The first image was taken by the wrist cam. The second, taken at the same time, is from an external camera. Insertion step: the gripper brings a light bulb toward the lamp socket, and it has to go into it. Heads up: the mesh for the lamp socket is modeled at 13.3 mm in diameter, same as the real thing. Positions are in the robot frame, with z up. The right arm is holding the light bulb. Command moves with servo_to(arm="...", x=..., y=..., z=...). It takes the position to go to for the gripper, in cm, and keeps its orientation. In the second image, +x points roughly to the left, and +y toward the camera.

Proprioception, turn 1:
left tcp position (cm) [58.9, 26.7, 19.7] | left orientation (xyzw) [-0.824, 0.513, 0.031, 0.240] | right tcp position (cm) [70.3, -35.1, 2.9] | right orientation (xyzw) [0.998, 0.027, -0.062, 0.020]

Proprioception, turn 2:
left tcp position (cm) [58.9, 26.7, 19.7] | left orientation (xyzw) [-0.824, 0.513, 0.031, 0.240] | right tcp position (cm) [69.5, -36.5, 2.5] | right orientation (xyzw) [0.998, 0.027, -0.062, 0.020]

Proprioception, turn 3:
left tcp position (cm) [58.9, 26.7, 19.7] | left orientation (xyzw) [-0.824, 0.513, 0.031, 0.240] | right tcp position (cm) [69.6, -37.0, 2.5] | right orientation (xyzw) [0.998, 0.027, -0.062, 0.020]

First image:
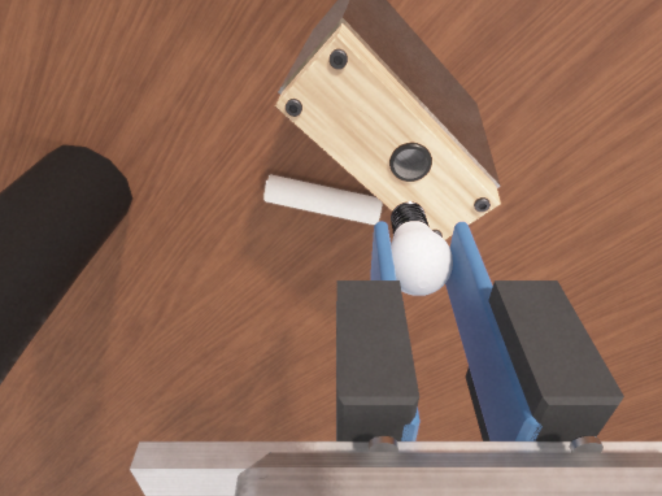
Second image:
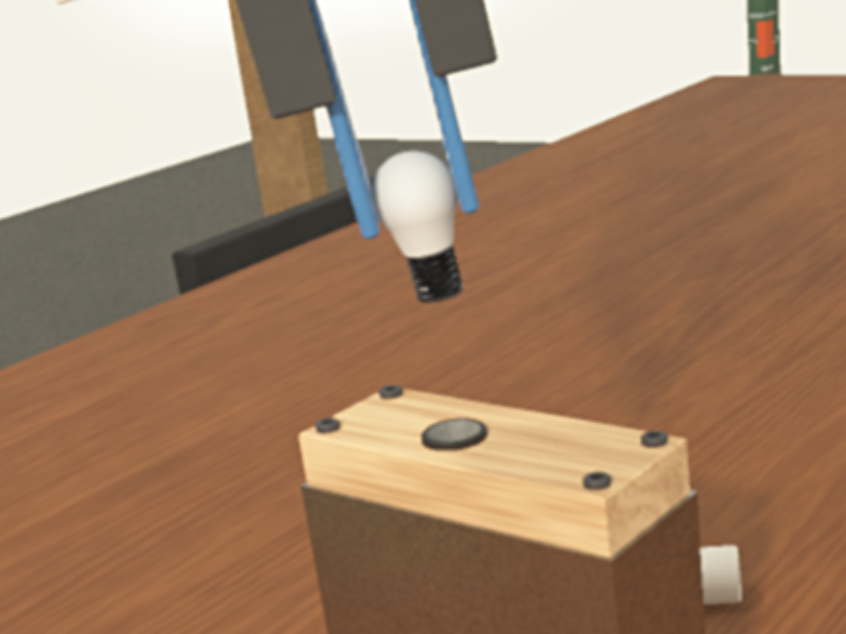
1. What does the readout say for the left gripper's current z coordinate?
19.7 cm

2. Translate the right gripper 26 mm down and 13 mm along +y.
servo_to(arm="right", x=69.6, y=-35.7, z=-0.1)
